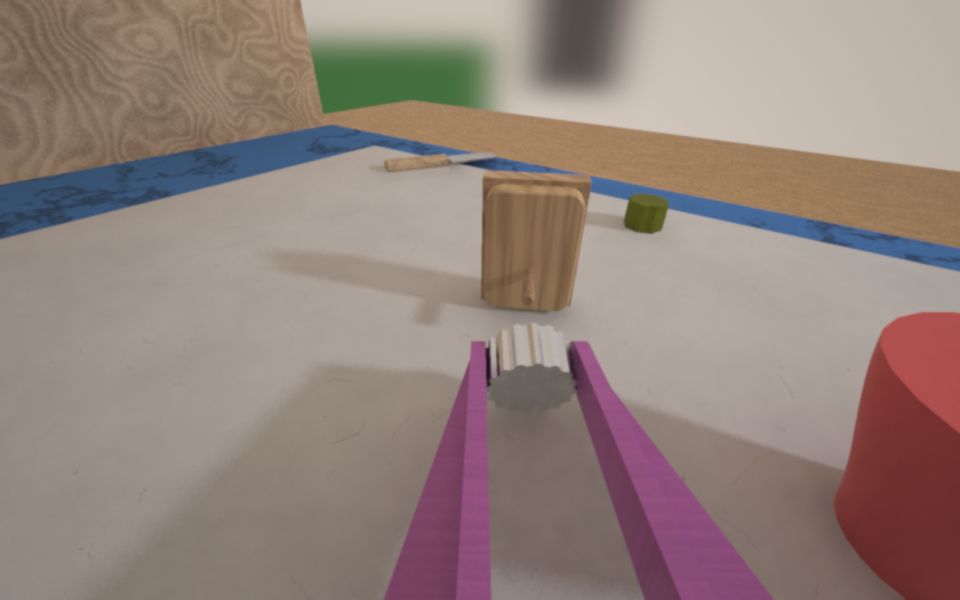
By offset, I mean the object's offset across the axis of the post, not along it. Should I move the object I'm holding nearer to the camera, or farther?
I should move it farther.
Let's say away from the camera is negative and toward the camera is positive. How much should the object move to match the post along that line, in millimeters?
-2 mm
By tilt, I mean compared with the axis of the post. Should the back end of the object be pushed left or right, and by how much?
Left, 6°
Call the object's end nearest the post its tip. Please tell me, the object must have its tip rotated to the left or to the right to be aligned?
To the right.
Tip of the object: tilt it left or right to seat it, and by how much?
Right by 6°
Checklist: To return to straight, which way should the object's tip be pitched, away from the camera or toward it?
The tip should be pitched 11° away from the camera.
